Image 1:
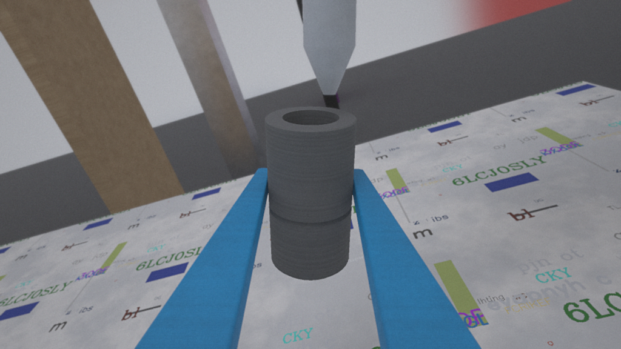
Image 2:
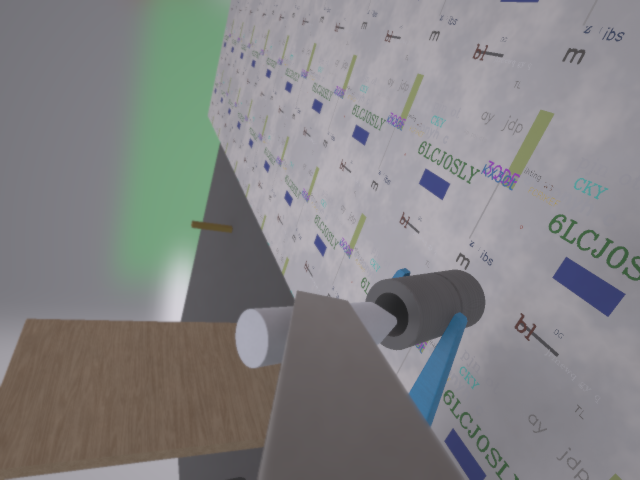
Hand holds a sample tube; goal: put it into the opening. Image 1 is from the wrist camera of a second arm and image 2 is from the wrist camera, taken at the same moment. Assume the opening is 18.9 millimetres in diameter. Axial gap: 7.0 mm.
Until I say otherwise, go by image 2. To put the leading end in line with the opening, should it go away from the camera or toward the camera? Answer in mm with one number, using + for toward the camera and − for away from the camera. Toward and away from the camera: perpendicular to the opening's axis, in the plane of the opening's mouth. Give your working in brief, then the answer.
Image 2: leading end at [392, 321], opening at [390, 314]
Image 1: leading end at [329, 94], opening at [310, 117]
Let g be the gap along the axis, d the offset away from image 2's camera, and s the offset downward in image 2
s ≈ 2.8 mm
In image 2 it looks -0.3 mm out along the axis: 0.64 g + 0.77 d - 0.01 s = -0.3
In image 1 it looks 7.5 mm out along the axis: 0.96 g - 0.2 d - 0.17 s = 7.5
Solving: g = 7.0 mm, d = -6.2 mm
Answer: -6.2
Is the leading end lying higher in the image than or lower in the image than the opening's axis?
lower
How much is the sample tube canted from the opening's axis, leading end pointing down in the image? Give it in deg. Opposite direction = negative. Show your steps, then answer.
Leading end at [392, 321]
50 mm back along its center line: [298, 332]
If it were straight, that would be at [294, 346]
The difference has a component of 12.4 px up in the image
At about 3.22 px/mm, that's 12.4 / 3.22 = 3.9 mm
Its back end leans asin(3.9 / 50) = 4° that way, so its leading end points down in the image
Answer: +4
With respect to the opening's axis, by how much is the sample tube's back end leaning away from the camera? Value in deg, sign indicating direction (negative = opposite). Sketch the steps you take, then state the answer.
Leading end at [392, 321]
50 mm back along its center line: [298, 332]
If it were straight, that would be at [294, 346]
The difference has a component of 5.7 px toward the camera
At about 1.87 px/mm, that's 5.7 / 1.87 = 3.0 mm
Its back end leans asin(3.0 / 50) = 3° that way, so its leading end points away from the camera
Answer: -3
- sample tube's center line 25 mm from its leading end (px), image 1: [329, 12]
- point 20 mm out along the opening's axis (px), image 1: [311, 53]
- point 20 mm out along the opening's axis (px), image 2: [358, 322]
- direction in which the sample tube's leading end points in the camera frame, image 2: [0.73, 0.07, 0.69]
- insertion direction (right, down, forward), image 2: [0.75, -0.03, 0.66]
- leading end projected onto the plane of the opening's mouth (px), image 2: [403, 318]
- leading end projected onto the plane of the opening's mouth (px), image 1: [328, 114]
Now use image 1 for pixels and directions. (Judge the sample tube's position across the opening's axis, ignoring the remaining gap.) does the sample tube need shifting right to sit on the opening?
no
